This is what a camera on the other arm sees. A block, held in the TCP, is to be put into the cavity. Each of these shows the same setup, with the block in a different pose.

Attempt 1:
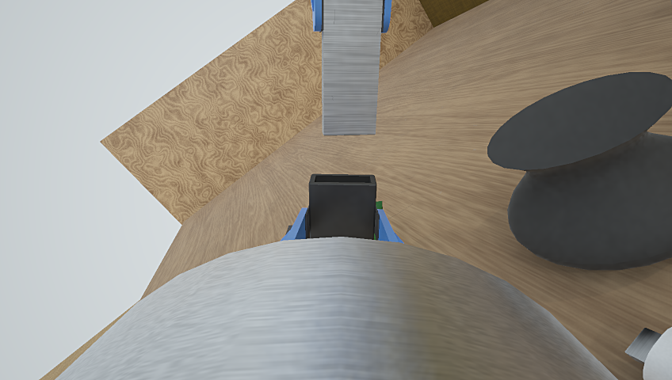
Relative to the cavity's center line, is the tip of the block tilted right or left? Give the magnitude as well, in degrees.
0°

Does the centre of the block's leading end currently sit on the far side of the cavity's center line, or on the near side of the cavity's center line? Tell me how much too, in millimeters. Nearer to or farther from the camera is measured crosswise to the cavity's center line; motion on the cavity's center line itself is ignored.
8 mm to the far side

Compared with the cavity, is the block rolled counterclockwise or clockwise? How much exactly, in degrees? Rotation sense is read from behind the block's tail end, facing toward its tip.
9° counterclockwise

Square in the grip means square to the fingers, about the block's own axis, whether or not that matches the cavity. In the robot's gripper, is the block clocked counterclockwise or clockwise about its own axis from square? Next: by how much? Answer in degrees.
0°

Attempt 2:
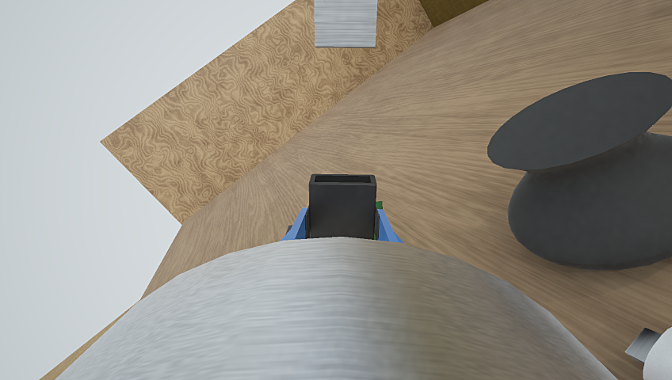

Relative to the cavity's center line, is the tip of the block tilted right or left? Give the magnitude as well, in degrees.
0°

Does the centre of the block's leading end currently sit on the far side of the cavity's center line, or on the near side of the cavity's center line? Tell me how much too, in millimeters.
0 mm

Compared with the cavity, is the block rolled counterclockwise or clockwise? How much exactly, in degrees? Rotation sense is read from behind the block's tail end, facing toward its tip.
0°

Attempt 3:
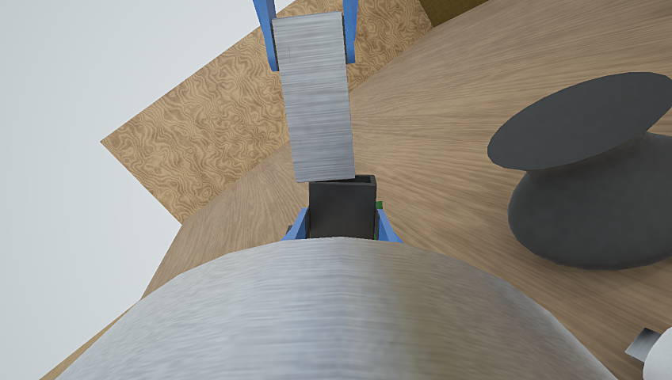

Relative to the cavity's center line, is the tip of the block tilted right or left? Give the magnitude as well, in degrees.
6° right

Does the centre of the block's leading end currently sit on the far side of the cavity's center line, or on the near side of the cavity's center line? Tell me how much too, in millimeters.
18 mm to the near side

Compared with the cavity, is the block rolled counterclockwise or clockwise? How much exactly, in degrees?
2° clockwise

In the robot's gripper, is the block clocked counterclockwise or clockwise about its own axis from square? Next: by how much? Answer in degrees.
0°

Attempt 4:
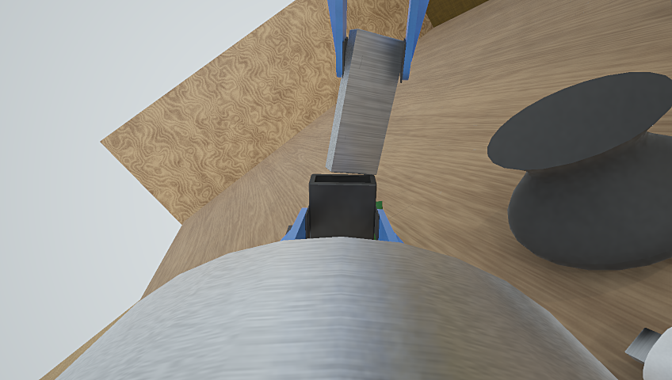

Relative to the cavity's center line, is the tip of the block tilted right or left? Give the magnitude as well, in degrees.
10° left

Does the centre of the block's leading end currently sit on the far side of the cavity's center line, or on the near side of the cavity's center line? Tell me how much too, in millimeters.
5 mm to the far side

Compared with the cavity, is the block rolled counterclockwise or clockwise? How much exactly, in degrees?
23° counterclockwise

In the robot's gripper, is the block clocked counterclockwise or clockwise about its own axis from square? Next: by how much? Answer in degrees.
30° counterclockwise

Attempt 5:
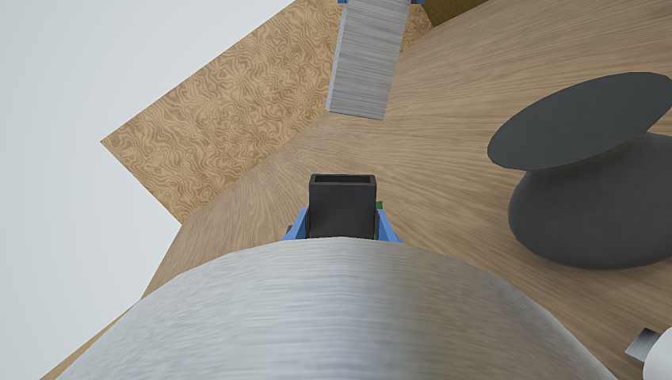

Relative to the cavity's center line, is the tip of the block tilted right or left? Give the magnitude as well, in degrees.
10° left

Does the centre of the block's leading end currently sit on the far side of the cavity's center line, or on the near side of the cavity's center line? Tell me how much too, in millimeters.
4 mm to the near side

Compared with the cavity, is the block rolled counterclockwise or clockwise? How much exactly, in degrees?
15° counterclockwise

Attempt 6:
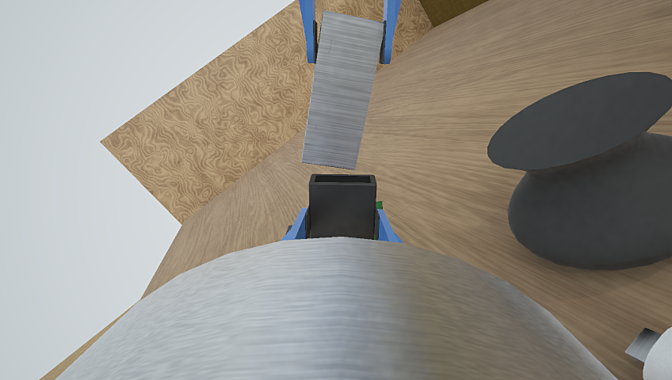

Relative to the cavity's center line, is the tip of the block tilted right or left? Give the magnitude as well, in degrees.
10° left

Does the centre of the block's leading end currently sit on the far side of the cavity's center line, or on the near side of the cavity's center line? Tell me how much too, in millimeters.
3 mm to the near side

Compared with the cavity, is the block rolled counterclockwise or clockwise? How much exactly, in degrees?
7° counterclockwise

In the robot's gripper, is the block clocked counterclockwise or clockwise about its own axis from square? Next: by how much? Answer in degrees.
7° counterclockwise
